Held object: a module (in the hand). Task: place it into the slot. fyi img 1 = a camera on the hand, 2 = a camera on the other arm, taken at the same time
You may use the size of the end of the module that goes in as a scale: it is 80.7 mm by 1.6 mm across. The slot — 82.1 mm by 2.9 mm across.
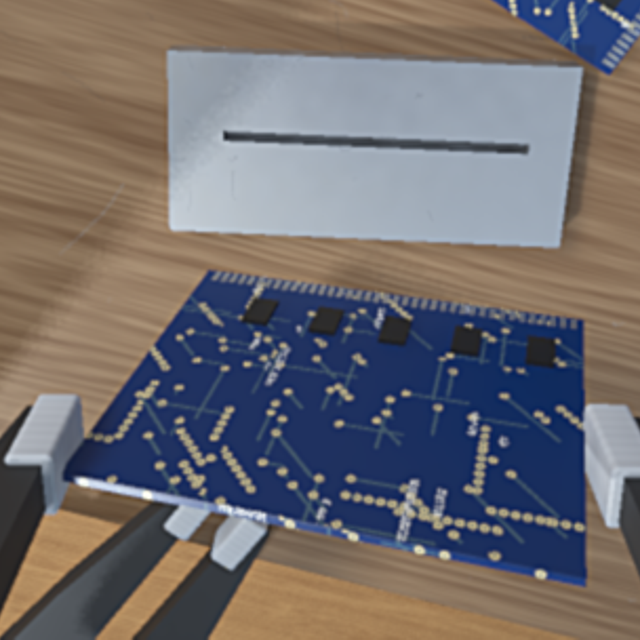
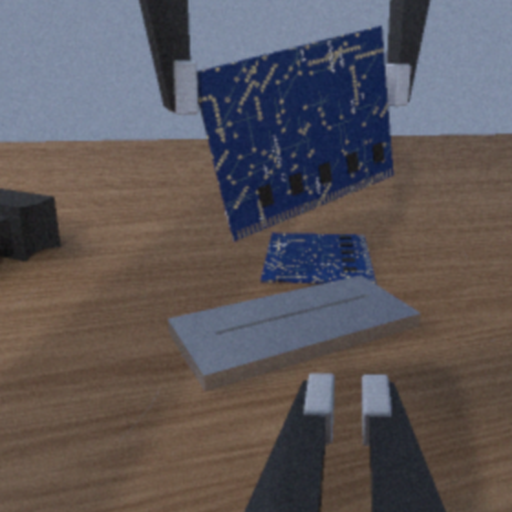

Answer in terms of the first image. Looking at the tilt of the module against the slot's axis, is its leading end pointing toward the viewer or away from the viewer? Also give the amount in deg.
2° toward

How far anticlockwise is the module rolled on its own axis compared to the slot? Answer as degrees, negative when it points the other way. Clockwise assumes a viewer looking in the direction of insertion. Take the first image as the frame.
+2

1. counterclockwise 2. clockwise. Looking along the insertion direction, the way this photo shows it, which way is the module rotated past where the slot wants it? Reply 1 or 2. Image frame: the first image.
1

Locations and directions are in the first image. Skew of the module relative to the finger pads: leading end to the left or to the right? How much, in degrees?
13° right

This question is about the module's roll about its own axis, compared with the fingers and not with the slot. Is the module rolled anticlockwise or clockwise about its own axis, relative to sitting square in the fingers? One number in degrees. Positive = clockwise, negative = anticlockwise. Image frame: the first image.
0

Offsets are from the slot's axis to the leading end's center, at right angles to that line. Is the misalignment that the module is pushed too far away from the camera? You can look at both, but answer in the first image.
Yes

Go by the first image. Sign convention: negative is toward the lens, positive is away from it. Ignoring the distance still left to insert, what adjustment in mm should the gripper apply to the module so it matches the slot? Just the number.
-15.3

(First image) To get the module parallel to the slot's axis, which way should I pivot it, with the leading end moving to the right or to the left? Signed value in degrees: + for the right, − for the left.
-14

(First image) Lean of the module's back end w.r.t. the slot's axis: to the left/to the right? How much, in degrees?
14° left
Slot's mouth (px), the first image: (375, 142)
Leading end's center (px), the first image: (386, 296)
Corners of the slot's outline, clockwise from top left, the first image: (225, 130), (527, 144), (526, 154), (225, 141)
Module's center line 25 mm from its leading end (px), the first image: (361, 364)
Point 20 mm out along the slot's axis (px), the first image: (378, 168)
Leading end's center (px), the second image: (319, 205)
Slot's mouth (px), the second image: (298, 312)
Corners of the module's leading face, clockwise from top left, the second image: (236, 239), (388, 176), (390, 177), (238, 240)
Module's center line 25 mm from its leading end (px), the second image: (311, 151)
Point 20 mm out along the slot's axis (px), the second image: (298, 274)
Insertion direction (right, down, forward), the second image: [-0.04, 0.95, 0.30]
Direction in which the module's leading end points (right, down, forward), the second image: [0.12, 0.87, 0.47]
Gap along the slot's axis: 57.4 mm
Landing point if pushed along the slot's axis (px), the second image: (316, 326)
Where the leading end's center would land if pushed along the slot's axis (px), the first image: (376, 195)

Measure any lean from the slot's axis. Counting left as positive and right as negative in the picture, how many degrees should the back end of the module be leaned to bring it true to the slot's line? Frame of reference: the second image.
-9°

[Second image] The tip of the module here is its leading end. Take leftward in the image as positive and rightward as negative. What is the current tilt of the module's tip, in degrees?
-9°

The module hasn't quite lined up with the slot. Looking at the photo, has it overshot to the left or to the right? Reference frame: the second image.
It has overshot to the right.
